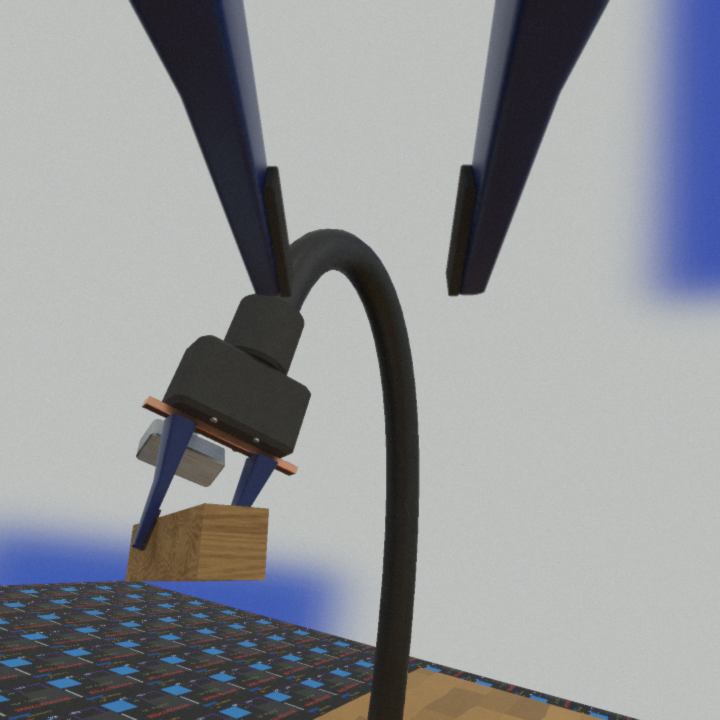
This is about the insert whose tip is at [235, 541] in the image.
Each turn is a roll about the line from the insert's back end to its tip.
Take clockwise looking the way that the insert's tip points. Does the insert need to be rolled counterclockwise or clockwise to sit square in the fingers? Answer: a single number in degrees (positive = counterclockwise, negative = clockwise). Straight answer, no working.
+17

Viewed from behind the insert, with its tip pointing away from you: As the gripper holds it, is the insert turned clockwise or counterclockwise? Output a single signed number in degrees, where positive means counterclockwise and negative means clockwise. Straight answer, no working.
-17

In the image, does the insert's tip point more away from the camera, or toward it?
Toward

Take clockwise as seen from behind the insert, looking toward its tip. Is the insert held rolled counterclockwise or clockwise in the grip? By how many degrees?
Clockwise, 17 degrees
